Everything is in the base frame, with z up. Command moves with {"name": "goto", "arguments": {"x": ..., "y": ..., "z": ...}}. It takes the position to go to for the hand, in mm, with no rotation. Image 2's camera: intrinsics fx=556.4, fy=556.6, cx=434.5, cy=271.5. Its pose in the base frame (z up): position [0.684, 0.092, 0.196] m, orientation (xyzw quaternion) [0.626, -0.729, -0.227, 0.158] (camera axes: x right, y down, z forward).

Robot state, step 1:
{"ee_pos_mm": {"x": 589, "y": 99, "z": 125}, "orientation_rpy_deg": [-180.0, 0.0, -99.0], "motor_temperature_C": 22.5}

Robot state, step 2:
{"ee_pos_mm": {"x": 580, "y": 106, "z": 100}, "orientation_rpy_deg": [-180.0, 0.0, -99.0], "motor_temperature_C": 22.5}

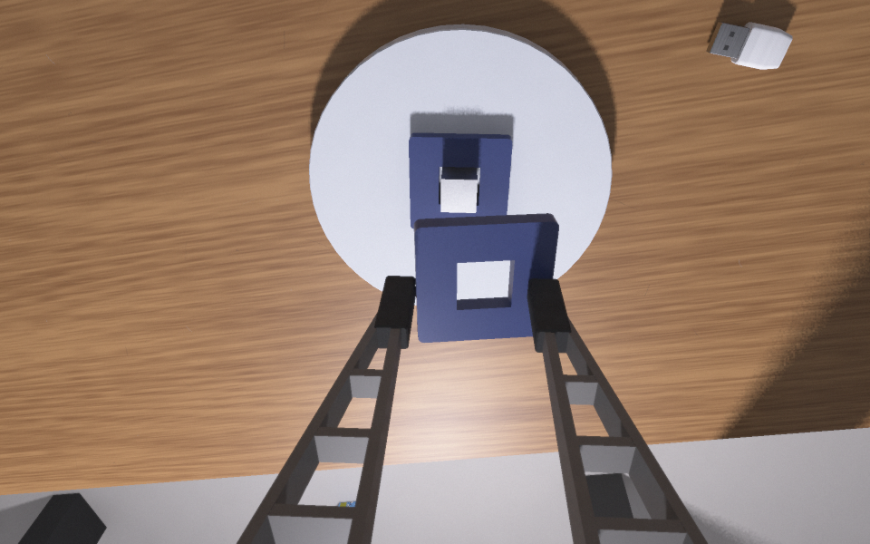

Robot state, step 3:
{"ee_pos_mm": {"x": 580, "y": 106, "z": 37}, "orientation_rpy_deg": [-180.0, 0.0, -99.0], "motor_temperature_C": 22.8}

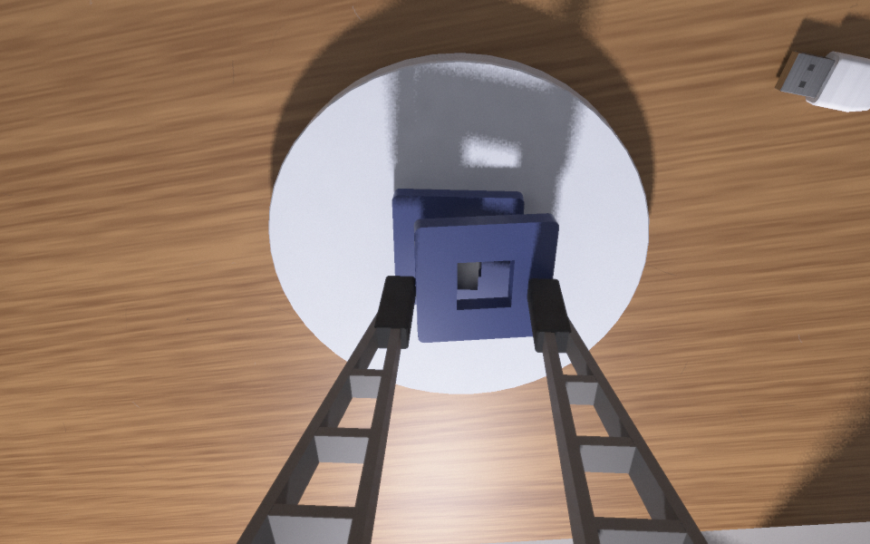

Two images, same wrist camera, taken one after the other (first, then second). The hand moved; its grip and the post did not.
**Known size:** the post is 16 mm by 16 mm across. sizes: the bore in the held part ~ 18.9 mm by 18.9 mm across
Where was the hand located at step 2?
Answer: {"x": 580, "y": 106, "z": 100}

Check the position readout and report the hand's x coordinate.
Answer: 580

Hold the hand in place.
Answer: {"name": "goto", "arguments": {"x": 580, "y": 106, "z": 37}}

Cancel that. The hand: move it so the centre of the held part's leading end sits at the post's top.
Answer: {"name": "goto", "arguments": {"x": 581, "y": 115, "z": 34}}
